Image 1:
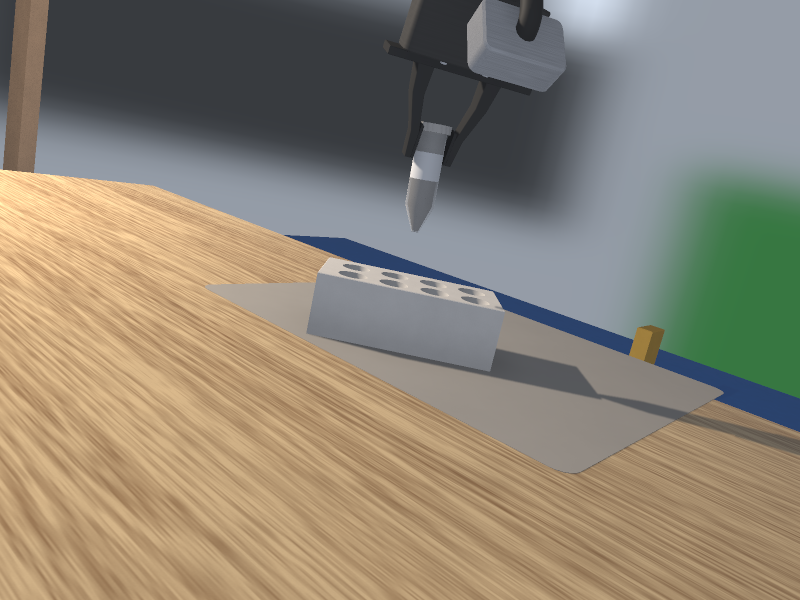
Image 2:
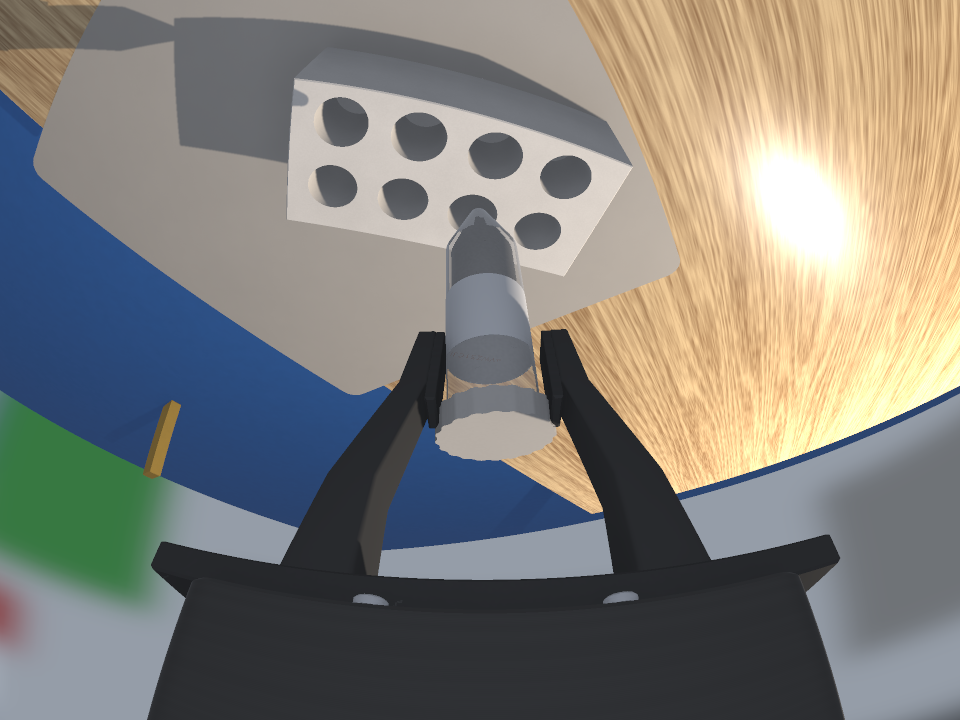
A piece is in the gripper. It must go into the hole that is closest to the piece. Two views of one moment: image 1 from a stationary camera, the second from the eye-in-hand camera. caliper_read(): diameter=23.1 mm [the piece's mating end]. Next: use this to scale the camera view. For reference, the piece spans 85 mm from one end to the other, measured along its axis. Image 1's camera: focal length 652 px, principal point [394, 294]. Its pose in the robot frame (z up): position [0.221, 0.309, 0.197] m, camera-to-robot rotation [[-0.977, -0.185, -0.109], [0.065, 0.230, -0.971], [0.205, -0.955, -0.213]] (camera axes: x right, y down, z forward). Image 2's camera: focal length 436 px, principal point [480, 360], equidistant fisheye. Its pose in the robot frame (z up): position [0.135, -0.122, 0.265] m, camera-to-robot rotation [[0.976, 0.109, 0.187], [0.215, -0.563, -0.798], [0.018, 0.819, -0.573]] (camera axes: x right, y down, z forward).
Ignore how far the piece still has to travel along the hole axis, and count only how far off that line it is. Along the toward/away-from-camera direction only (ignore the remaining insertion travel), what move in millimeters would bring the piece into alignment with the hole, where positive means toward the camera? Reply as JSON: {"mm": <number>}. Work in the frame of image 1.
{"mm": 2}

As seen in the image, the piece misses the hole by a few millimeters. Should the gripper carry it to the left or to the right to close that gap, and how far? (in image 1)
To the left, 8 mm

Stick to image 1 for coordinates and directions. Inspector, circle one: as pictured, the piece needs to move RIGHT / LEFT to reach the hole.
Left

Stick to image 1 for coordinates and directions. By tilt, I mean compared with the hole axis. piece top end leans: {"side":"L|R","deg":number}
{"side":"L","deg":2}
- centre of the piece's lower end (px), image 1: [414, 231]
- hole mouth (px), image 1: [393, 283]
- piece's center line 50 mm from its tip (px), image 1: [425, 169]
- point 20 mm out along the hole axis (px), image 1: [398, 260]
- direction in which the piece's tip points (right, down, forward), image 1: [-0.17, 0.96, 0.21]
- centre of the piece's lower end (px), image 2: [478, 214]
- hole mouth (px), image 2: [495, 156]
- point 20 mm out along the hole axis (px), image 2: [497, 179]
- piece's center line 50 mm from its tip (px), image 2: [487, 322]
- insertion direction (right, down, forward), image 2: [-0.02, -0.82, 0.57]
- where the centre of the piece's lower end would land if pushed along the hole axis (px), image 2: [476, 155]
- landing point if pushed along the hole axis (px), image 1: [403, 285]

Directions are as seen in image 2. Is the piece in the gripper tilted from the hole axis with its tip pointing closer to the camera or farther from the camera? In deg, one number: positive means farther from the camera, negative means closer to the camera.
-1

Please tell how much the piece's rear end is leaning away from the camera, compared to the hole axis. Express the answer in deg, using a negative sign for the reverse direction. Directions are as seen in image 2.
1
